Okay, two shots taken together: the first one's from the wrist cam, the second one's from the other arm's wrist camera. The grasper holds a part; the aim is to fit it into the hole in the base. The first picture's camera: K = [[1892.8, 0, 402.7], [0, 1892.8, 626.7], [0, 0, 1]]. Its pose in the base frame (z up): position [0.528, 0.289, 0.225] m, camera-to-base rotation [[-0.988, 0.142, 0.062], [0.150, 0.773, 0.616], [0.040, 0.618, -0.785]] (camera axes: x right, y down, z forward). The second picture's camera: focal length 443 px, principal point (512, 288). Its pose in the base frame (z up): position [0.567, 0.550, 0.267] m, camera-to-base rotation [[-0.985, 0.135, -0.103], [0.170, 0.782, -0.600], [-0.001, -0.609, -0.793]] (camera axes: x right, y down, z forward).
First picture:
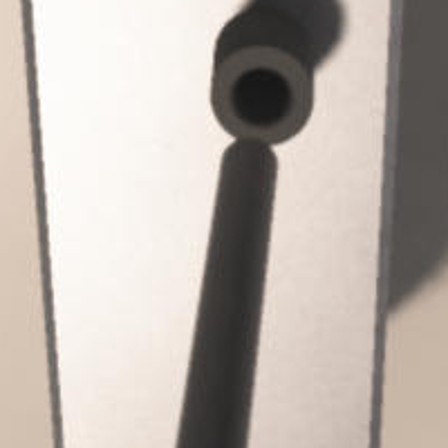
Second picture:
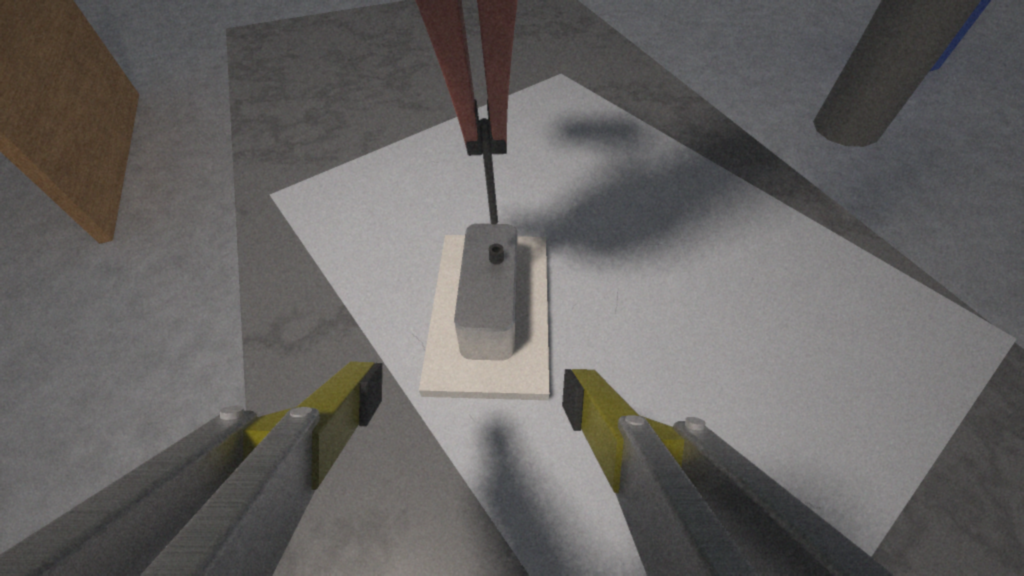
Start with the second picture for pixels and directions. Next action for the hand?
Swing the part's rear end 2° right and 2° away from the camera, pivoting on its tip. Move the part 0.0030 m toward the camera. Then guide it straight in.
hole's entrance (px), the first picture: (262, 97)
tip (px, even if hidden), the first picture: (249, 161)
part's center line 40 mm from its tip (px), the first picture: (213, 437)
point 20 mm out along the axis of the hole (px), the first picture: (257, 192)
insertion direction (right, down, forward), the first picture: [-0.04, -0.62, 0.79]
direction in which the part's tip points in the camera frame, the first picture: [0.00, -0.65, 0.76]
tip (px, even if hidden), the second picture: (494, 222)
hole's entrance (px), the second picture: (496, 248)
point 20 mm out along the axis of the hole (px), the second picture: (495, 226)
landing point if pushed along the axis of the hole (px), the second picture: (495, 245)
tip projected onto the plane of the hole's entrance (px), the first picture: (255, 66)

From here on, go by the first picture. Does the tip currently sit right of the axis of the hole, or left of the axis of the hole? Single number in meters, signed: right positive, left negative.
-0.0008
